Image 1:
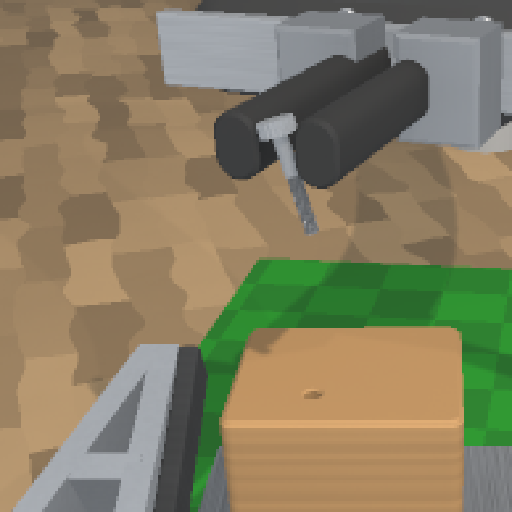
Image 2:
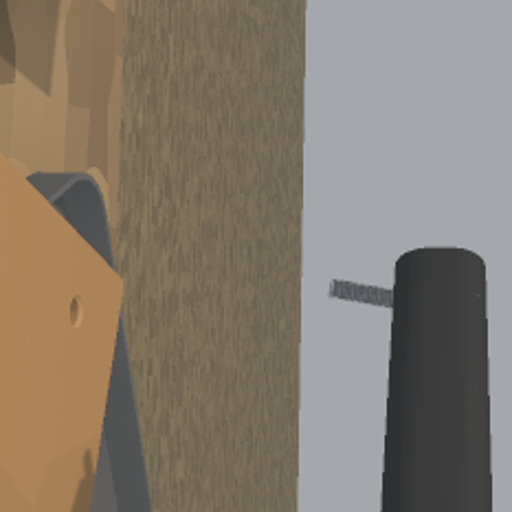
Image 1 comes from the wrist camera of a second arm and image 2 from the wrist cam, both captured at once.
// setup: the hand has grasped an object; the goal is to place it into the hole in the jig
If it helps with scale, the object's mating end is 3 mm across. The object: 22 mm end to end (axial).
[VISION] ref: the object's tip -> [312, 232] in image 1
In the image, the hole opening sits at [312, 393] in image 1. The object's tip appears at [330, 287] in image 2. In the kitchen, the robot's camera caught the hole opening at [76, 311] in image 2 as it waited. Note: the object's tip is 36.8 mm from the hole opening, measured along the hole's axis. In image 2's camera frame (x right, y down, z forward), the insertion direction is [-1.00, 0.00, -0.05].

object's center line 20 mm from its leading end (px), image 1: [278, 130]
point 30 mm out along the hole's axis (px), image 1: [303, 260]
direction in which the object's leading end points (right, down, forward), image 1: [0.27, 0.89, 0.36]
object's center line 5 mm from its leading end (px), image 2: [364, 293]
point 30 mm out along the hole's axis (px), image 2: [284, 310]
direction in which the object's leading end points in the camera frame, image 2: [-0.95, -0.20, -0.25]
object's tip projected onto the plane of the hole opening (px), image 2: [73, 288]
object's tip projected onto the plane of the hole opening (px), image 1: [323, 400]
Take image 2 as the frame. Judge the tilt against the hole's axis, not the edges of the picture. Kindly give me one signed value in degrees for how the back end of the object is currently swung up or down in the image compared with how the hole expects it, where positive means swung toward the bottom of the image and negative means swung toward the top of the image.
+10.3°
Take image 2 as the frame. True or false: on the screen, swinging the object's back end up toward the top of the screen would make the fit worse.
False
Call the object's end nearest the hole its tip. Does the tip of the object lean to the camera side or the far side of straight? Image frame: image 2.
It leans to the camera side, by 13.1°.
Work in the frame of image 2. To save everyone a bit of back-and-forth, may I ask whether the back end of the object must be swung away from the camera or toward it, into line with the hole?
Toward
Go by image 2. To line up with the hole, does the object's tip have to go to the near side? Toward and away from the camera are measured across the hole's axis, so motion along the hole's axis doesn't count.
no
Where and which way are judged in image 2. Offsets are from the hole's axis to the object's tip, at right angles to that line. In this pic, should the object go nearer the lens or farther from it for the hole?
Farther
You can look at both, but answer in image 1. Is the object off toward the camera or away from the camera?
toward the camera
